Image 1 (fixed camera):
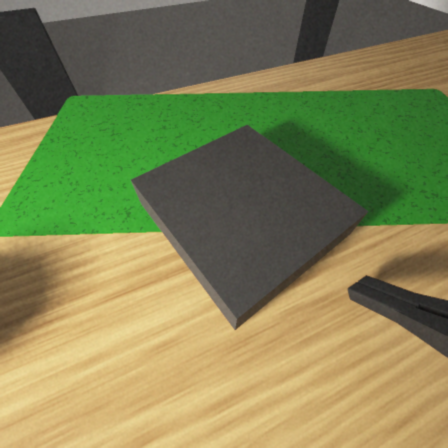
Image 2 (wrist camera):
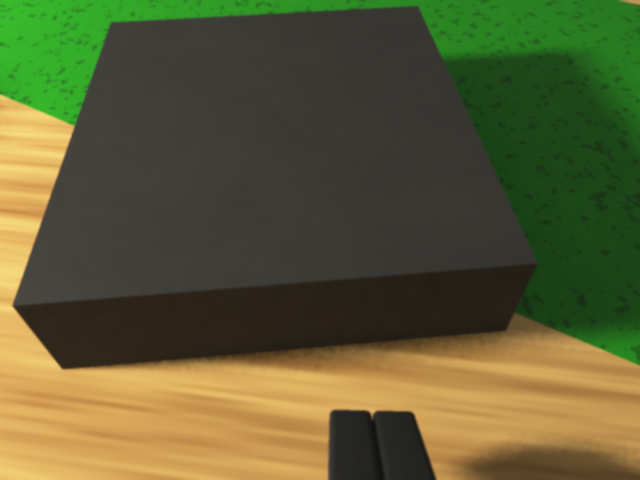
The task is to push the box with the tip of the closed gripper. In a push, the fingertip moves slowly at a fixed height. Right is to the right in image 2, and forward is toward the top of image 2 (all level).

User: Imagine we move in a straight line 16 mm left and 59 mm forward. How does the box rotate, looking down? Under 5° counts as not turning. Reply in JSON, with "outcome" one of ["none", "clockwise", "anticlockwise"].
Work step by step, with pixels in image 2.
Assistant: The push goes from (371, 431) to (309, 248).
In image 2, it goes mostly up.
The center of mass is at (275, 151).
The push's line passes through the center of mass.
Pushing up, through the center of mass, slides it with almost no turn.
Answer: {"outcome": "none"}
